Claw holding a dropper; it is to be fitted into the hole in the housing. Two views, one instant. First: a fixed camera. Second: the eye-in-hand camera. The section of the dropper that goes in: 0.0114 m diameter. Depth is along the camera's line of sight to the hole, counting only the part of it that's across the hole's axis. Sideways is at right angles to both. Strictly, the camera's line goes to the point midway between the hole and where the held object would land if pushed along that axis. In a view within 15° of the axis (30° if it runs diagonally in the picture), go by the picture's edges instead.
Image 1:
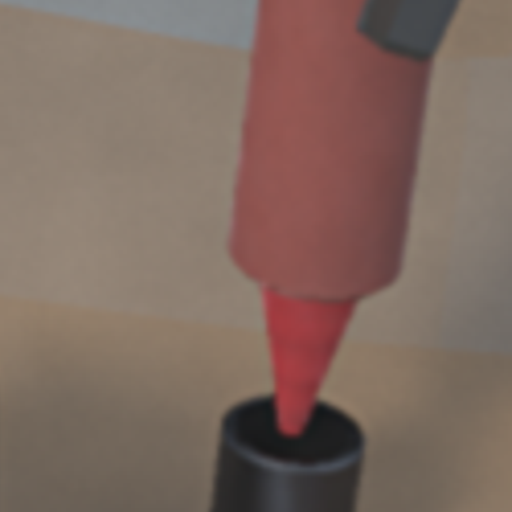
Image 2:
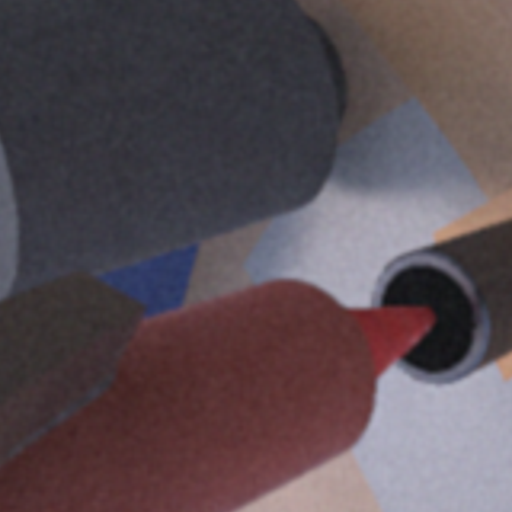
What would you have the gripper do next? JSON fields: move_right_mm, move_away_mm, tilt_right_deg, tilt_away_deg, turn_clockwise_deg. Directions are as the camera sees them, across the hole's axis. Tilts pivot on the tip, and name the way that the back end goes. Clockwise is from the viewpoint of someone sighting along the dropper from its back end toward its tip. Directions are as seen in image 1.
{"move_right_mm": 0.3, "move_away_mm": 0.0, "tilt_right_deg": 0, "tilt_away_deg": 0, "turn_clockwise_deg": 0}
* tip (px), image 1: (291, 427)
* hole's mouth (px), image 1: (293, 429)
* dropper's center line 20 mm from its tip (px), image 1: (315, 254)
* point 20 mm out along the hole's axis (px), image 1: (317, 256)
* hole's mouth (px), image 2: (427, 319)
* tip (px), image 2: (424, 317)
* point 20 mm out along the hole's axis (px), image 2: (300, 372)
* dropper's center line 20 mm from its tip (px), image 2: (297, 371)
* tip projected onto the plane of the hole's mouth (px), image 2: (425, 317)
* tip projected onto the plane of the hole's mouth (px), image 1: (291, 429)
